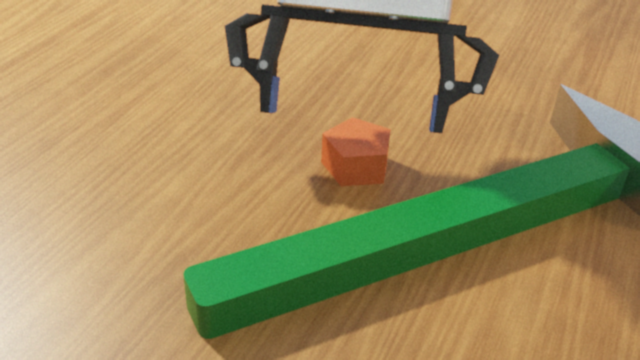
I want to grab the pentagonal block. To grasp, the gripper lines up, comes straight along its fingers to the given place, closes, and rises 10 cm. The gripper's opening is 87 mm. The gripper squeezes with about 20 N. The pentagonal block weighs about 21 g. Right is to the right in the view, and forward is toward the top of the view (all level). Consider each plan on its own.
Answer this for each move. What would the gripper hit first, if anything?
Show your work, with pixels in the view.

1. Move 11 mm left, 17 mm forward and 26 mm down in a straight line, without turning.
Path of the gripper's tip: (351, 122) to (328, 140)
Height above the table: 38 mm to 12 mm
Nothing is in the way.
Answer: Nothing

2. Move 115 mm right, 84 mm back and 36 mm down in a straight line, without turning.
Path of the gripper's tip: (351, 122) to (579, 282)
Height above the table: 38 mm to 2 mm
After 49 mm, a finger hits the hammer at (514, 181).
Answer: The hammer

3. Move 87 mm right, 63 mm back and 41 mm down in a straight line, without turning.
Path of the gripper's tip: (351, 122) to (515, 258)
Height above the table: 38 mm to -3 mm
After 37 mm, a finger hits the hammer at (493, 174).
Answer: The hammer

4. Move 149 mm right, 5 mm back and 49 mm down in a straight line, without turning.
Path of the gripper's tip: (351, 122) to (594, 202)
Height above the table: 38 mm to -11 mm
After 43 mm, a finger hits the pentagonal block at (343, 134).
Answer: The pentagonal block
